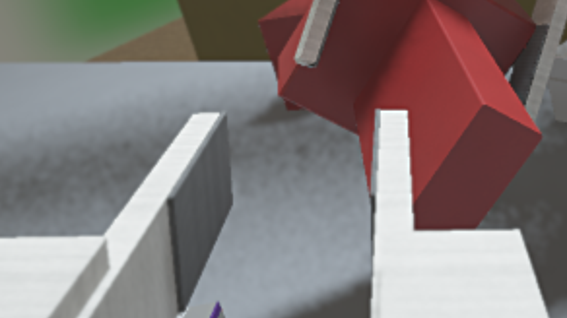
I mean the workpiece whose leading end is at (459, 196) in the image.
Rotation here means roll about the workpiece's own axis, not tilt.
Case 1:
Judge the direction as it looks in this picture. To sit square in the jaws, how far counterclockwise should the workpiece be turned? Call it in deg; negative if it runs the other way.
10
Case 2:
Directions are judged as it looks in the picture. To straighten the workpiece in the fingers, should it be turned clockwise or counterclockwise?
Counterclockwise
